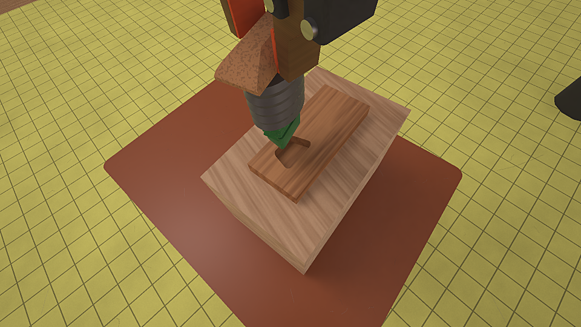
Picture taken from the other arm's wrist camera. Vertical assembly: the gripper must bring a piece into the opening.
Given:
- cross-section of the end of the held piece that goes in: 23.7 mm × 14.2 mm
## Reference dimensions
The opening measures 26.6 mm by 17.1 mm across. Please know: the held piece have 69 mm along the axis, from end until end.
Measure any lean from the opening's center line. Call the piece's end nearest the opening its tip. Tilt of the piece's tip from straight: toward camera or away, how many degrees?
Away, 2.6°

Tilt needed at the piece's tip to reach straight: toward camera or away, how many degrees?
Toward, 2.6°

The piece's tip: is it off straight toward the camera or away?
Away, by 2.6°.

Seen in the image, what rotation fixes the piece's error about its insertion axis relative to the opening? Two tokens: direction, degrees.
clockwise 10.1

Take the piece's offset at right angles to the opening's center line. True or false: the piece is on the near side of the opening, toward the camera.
False

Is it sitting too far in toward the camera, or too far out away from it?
Too far out away from it

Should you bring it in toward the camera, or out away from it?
In toward the camera

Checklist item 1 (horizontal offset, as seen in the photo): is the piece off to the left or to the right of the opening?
Left
